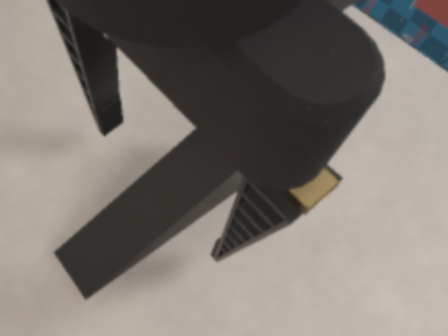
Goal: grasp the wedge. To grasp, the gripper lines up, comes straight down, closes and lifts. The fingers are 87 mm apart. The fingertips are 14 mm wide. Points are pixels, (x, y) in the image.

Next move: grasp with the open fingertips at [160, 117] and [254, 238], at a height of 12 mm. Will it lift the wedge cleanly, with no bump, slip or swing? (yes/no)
yes
